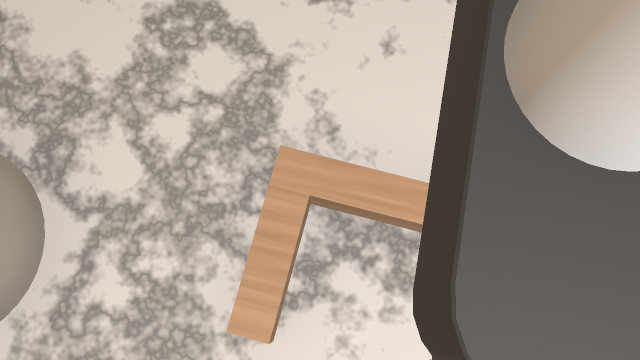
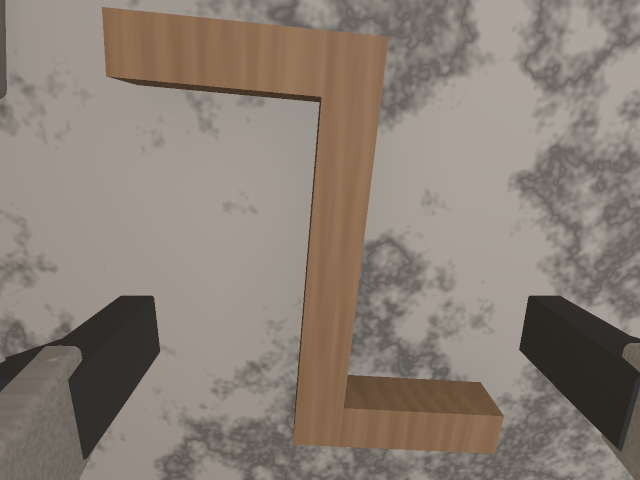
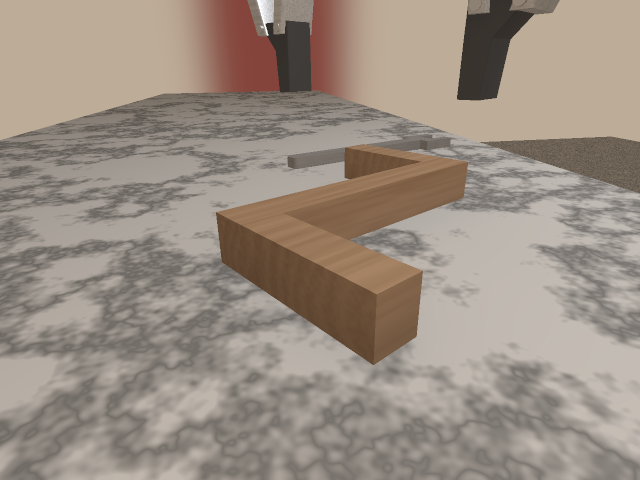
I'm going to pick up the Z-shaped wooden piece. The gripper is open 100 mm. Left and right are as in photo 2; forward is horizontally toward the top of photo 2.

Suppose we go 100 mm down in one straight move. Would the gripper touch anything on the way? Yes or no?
Yes
